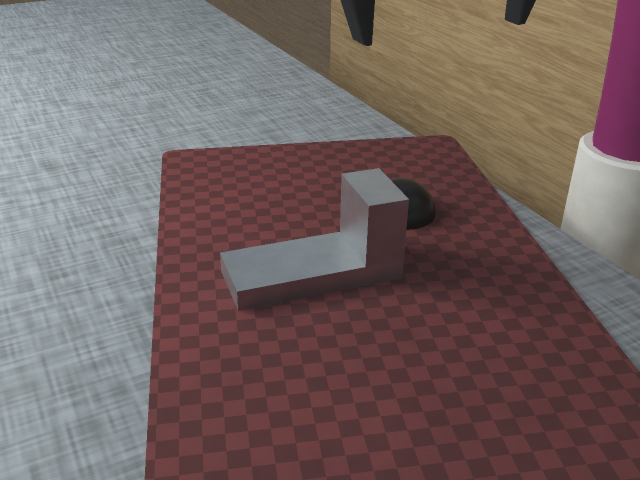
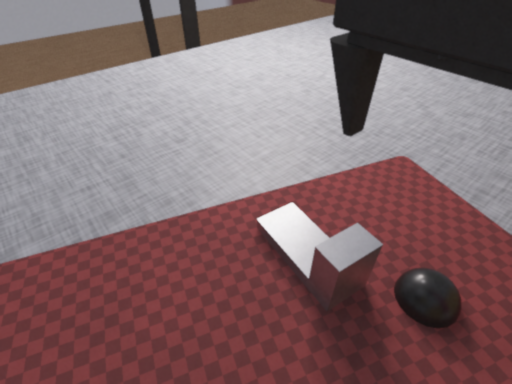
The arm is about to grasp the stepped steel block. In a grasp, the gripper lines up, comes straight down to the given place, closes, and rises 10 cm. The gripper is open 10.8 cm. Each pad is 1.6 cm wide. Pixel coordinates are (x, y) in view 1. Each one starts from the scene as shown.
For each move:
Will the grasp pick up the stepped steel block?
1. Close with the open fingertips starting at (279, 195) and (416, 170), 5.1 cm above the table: No.
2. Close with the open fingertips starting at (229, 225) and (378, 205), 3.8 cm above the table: No.
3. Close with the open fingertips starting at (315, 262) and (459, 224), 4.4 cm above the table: No.
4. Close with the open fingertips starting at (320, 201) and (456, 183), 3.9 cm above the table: No.
